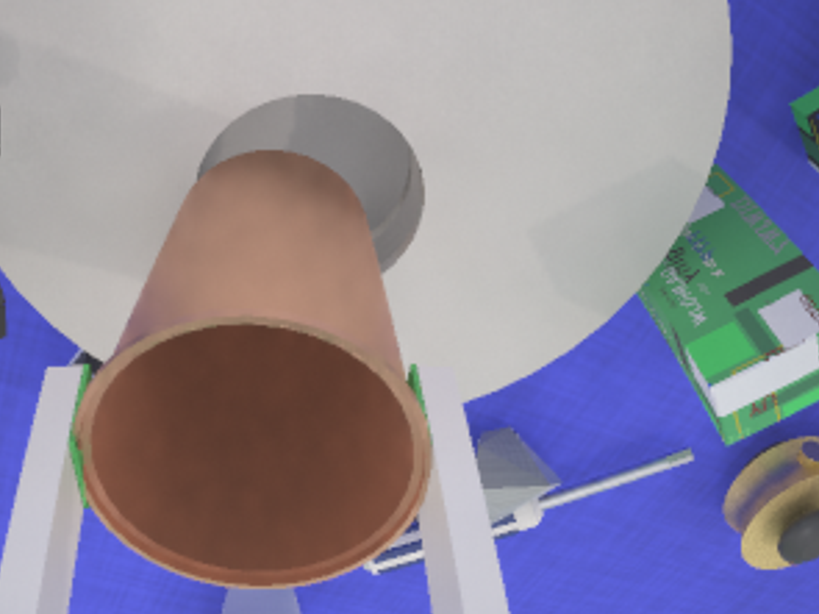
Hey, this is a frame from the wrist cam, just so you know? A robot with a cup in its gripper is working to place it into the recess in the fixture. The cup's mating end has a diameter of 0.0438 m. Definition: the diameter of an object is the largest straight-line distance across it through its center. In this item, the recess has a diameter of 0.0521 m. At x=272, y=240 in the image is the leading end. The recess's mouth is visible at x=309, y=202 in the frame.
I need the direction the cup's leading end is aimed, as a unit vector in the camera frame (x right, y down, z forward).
[0.06, -0.63, 0.78]

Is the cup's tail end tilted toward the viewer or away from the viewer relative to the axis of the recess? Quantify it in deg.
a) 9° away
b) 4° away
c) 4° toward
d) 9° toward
c

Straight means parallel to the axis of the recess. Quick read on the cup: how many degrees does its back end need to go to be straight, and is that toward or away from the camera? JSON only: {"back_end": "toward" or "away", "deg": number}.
{"back_end": "away", "deg": 4}

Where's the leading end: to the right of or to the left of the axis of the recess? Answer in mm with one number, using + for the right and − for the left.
-9.2

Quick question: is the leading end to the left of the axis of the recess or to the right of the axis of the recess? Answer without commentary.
Left

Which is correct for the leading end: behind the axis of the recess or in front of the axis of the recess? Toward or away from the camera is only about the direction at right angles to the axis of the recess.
Behind

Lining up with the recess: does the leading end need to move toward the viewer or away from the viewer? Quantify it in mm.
Toward, 6.9 mm

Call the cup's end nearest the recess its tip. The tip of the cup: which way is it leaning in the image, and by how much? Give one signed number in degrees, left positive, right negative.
-3°

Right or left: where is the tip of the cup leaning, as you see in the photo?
right

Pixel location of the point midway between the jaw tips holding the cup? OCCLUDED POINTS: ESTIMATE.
x=250, y=398

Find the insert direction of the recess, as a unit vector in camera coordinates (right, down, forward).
[0.00, -0.67, 0.74]

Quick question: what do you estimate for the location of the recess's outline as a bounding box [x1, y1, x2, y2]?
[194, 95, 424, 298]

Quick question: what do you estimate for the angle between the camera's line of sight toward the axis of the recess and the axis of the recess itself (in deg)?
27°

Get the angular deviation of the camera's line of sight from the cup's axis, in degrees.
26°

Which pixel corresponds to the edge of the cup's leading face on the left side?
x=176, y=247

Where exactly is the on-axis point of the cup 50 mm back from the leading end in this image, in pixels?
x=260, y=366

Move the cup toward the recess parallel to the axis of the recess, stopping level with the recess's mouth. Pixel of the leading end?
x=271, y=232

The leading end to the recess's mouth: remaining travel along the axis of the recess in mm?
3.8 mm

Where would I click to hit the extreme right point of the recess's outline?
x=424, y=195
